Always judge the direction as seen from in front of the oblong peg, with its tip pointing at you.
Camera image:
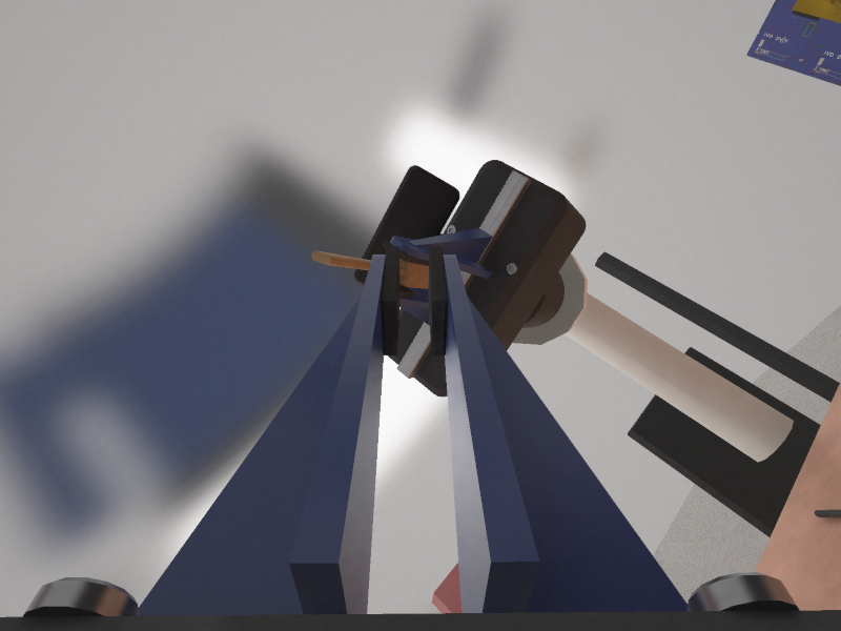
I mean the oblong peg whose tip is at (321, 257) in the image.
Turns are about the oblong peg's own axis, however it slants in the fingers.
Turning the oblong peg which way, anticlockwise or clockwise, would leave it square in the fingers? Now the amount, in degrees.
Clockwise, 15 deg
